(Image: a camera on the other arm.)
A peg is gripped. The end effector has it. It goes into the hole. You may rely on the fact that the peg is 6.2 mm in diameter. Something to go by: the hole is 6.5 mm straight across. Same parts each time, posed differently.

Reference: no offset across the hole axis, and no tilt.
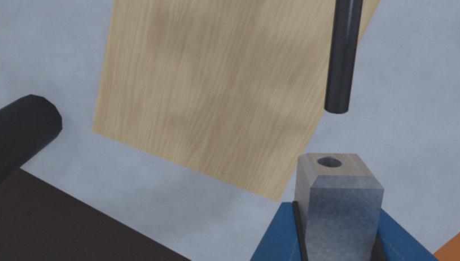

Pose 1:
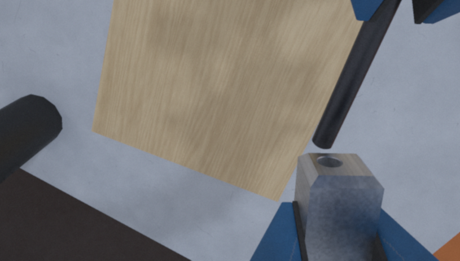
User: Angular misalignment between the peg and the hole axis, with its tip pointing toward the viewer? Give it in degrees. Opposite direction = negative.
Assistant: -6
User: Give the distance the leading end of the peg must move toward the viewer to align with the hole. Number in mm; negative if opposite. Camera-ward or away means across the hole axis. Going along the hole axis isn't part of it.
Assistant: +9.6
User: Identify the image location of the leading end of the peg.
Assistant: (321, 144)
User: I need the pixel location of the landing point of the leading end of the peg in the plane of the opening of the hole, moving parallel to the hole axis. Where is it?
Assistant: (320, 147)
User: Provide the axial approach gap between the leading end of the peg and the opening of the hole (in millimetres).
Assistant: 0.9 mm

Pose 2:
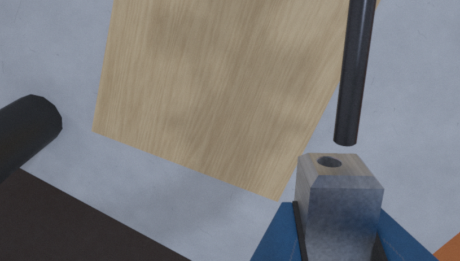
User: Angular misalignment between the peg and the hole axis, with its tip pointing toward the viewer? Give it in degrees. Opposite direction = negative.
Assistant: +1
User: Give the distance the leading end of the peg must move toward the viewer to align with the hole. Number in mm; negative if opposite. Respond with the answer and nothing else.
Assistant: +2.7
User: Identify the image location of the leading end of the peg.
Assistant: (344, 142)
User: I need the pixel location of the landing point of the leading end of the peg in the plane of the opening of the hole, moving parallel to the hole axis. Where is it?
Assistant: (342, 159)
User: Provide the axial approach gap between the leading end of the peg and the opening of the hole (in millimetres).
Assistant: 4.9 mm
